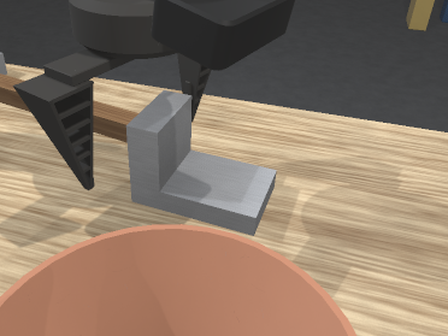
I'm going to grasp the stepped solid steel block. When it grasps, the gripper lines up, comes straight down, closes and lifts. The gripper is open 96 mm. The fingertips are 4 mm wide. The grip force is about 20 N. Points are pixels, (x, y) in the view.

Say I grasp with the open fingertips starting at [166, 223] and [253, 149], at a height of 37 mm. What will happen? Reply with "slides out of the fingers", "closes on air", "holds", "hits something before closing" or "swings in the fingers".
closes on air
